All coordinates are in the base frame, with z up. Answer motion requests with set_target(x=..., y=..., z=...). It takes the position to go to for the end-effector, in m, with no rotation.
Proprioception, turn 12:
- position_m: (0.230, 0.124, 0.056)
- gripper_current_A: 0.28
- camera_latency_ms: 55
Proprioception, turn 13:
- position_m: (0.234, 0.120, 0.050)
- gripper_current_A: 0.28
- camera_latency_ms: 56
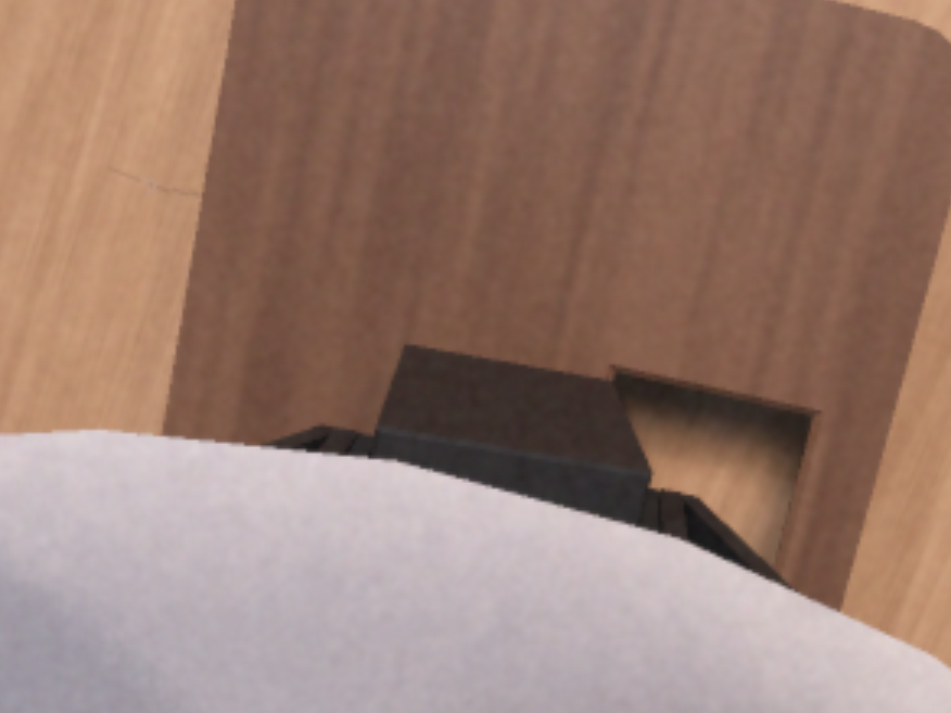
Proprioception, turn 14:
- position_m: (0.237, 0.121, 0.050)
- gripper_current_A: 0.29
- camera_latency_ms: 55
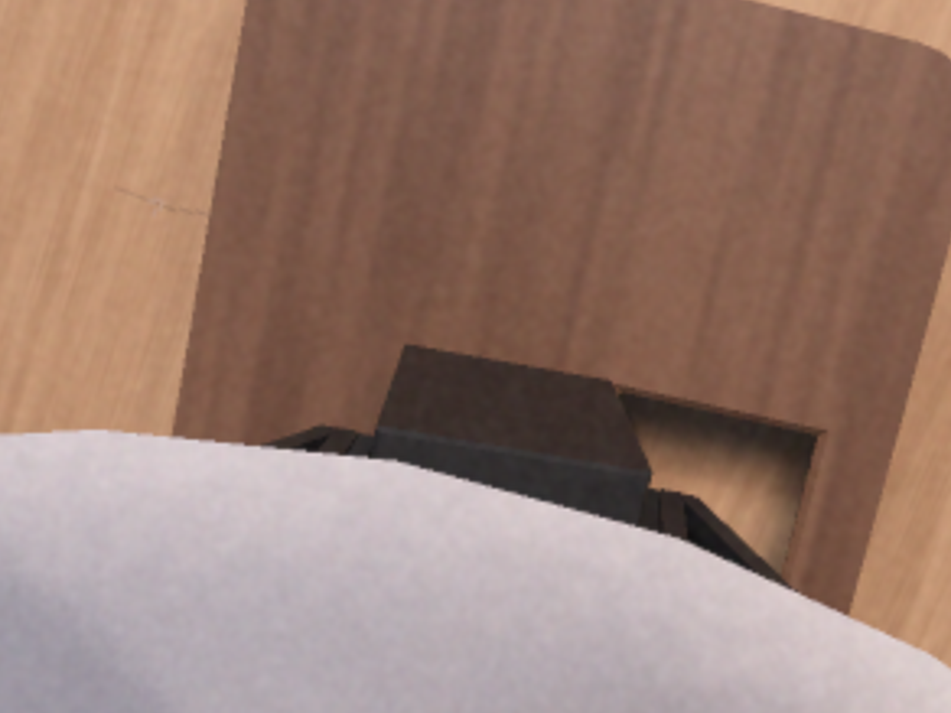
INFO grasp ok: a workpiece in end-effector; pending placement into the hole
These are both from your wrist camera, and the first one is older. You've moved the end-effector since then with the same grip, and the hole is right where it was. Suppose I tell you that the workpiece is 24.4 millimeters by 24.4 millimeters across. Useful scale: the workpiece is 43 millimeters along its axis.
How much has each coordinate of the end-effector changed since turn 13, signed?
(0.003, 0.001, 0.000)
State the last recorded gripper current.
0.29 A
